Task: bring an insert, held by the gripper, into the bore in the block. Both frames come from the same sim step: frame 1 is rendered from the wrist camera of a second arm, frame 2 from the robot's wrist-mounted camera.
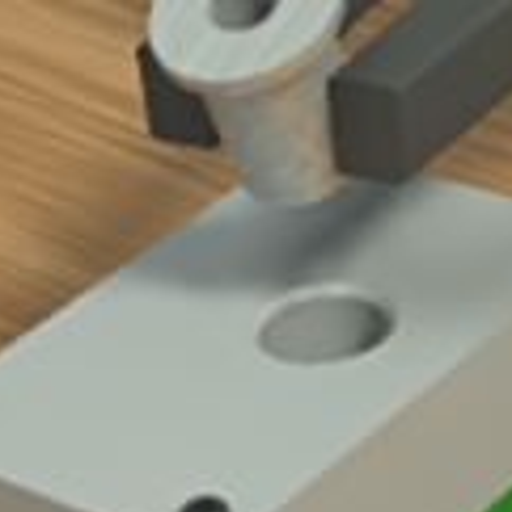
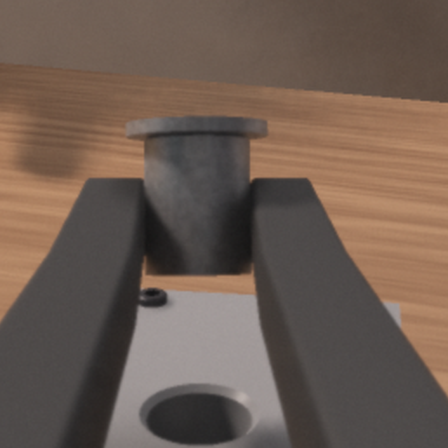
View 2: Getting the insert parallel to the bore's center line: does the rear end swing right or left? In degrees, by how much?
1° right
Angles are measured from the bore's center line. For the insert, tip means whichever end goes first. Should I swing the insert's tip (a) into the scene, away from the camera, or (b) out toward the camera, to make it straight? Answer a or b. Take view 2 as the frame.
a
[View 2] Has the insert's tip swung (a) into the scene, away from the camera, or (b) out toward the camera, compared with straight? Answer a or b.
b
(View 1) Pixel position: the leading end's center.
x=302, y=151
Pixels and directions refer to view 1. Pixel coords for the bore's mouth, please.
x=323, y=323
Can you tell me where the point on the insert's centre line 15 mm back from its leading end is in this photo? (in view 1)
x=263, y=53
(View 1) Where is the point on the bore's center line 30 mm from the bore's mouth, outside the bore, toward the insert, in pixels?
x=293, y=84
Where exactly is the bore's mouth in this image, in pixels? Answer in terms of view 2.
x=199, y=412
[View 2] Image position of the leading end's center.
x=198, y=274
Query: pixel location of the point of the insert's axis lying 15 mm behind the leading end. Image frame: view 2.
x=197, y=170
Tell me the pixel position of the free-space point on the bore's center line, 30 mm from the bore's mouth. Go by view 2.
x=199, y=223
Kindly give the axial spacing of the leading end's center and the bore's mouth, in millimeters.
22
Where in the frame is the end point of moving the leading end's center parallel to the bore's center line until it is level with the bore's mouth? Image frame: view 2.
x=198, y=412
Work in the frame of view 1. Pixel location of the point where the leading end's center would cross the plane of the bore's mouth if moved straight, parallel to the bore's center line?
x=323, y=323
